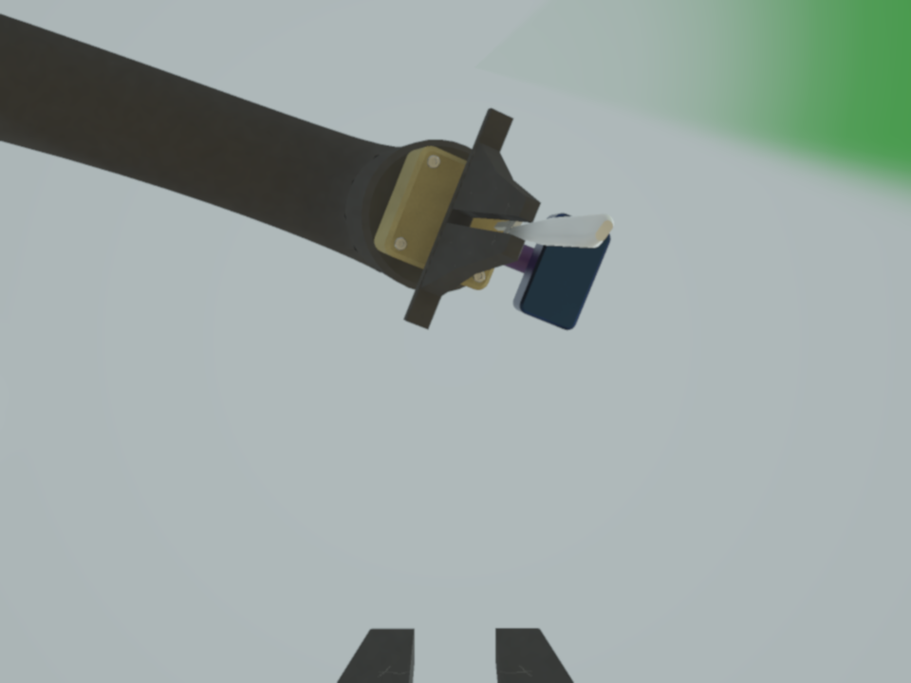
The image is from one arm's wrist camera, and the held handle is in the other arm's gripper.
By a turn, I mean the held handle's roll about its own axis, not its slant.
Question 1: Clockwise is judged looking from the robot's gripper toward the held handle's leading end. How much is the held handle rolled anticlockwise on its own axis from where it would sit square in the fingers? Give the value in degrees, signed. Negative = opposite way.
+14.5
